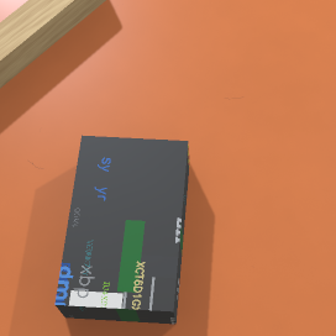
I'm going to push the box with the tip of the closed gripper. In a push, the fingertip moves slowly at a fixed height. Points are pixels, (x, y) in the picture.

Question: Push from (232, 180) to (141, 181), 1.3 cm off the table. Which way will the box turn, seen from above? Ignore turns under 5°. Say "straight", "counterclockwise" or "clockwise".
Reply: counterclockwise
